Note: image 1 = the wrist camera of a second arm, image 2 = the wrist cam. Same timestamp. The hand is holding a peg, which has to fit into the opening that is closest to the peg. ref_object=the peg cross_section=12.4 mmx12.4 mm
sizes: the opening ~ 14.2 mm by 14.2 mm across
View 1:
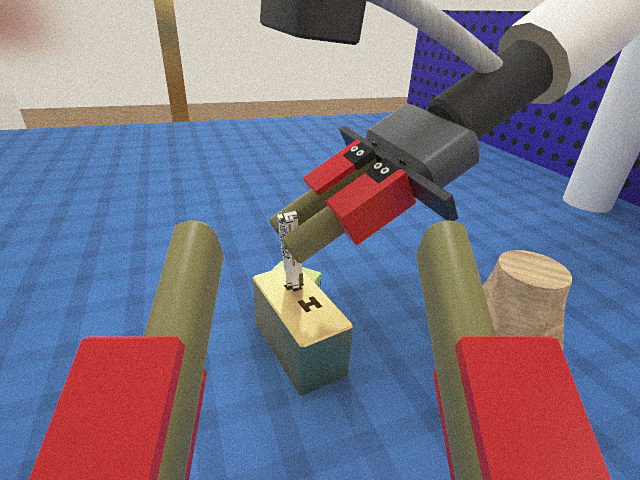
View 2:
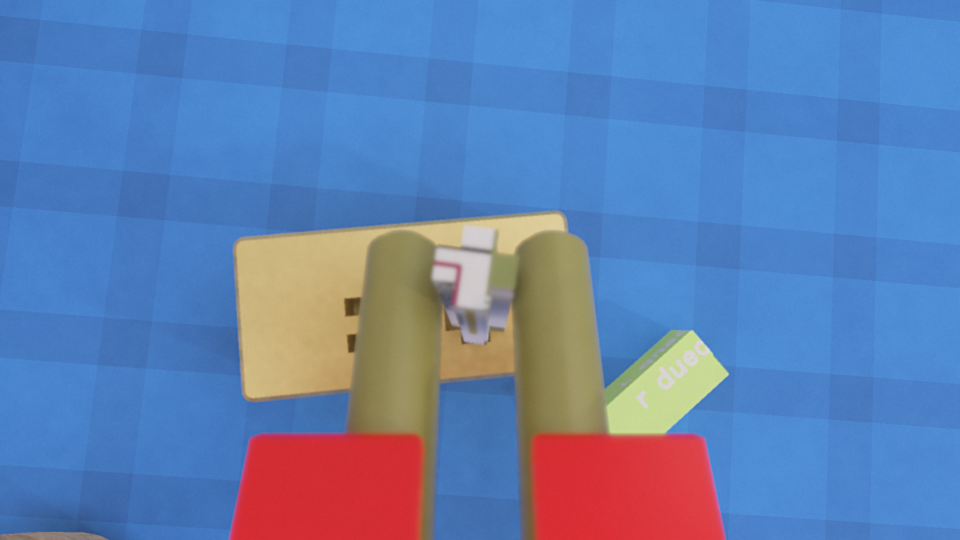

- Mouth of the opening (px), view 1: (294, 285)
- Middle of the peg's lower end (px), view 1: (294, 282)
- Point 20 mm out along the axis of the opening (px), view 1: (294, 262)
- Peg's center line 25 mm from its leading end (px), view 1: (291, 256)
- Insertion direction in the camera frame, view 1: [-0.04, 0.86, 0.51]
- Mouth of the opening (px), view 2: (473, 313)
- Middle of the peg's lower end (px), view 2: (479, 317)
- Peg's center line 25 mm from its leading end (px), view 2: (478, 302)
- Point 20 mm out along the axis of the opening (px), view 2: (478, 312)
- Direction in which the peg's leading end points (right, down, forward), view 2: [0.01, 0.21, 0.98]
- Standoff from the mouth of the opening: 1.4 mm
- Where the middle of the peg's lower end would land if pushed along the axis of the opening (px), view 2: (479, 317)
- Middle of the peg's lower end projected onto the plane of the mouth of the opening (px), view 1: (294, 283)

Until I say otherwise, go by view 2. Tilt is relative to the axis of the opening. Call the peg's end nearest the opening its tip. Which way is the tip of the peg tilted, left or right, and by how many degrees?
Right, 4 degrees

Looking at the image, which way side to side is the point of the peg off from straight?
Right

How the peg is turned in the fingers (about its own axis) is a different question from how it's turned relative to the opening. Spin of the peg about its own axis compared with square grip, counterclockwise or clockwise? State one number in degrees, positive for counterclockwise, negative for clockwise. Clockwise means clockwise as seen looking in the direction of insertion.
-8

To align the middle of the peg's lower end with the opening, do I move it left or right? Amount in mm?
1.4 mm left

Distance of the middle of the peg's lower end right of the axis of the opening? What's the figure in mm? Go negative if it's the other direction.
1.4

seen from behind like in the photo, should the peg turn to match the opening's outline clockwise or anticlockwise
anticlockwise

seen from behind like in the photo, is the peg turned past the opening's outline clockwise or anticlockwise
clockwise

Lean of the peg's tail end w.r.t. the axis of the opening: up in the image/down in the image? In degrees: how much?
7° up

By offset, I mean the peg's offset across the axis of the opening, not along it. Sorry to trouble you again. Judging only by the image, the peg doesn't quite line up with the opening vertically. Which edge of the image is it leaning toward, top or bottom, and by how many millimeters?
Bottom, 1.0 mm

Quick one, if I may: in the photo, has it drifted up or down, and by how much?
Down, 1.0 mm

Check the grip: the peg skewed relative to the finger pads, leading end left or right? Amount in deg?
1° right

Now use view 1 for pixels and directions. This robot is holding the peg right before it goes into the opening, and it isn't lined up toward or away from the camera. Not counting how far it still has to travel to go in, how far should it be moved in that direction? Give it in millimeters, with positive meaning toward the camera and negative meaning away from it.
+1.6 mm

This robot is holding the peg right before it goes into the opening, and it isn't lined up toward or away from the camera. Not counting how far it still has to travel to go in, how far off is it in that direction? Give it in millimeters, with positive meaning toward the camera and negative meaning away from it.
-1.6 mm

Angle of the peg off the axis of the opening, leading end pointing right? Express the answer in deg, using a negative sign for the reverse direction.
5
